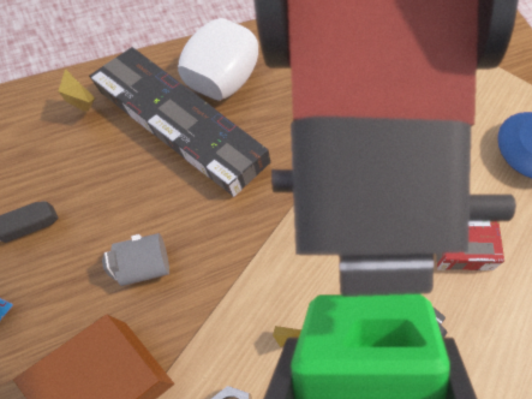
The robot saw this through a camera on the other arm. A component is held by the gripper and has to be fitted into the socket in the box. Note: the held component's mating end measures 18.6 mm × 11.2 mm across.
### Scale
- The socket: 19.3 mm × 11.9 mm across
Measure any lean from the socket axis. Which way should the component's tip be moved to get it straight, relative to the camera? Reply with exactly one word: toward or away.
away
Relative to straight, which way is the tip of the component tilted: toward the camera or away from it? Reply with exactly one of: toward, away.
toward
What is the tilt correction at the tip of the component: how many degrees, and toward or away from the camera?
19° away from the camera
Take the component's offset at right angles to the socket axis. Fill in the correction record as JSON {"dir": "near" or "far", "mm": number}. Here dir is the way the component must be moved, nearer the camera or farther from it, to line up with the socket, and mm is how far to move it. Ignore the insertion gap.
{"dir": "far", "mm": 6}
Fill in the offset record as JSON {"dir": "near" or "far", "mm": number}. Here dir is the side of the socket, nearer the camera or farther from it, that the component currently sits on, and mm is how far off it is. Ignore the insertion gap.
{"dir": "near", "mm": 6}
